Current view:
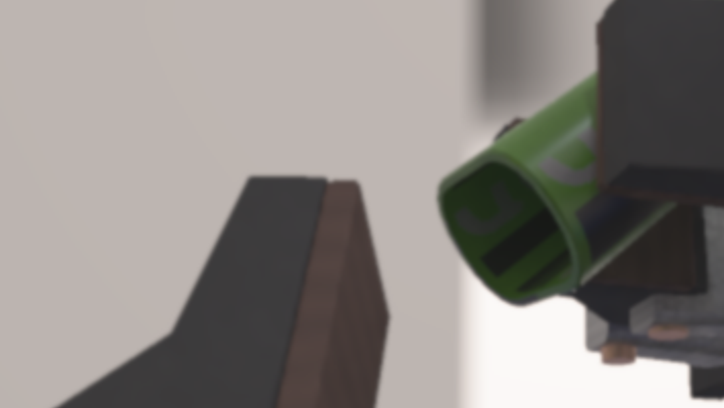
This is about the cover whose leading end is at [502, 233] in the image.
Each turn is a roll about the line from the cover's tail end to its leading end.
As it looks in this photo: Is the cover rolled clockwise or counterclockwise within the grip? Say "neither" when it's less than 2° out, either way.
clockwise

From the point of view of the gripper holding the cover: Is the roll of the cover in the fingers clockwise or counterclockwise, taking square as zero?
counterclockwise

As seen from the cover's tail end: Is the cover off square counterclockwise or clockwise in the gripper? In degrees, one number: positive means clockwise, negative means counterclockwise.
-7

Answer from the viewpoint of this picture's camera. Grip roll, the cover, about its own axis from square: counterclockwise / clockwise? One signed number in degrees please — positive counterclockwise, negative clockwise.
-7
